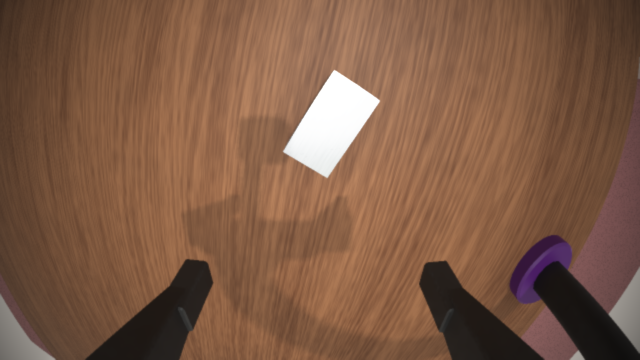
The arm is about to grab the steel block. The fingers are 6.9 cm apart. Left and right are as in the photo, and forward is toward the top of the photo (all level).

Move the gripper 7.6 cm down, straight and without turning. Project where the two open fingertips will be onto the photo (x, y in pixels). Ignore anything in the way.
[256, 185] and [377, 185]

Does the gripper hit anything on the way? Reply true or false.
false

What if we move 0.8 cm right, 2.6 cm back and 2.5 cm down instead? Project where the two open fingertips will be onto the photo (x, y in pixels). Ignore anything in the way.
[257, 281] and [410, 280]

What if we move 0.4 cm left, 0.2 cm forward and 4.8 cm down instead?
[236, 202] and [381, 203]

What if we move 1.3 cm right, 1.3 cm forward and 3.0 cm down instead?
[260, 199] and [430, 200]
